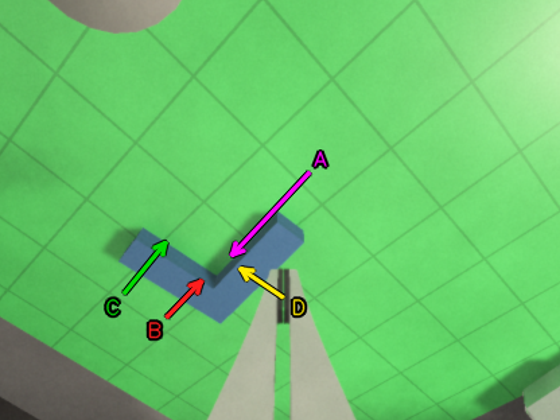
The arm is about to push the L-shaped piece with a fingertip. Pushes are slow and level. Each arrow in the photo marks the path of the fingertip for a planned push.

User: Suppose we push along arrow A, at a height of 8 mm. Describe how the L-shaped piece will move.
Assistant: It slides along with almost no turn.
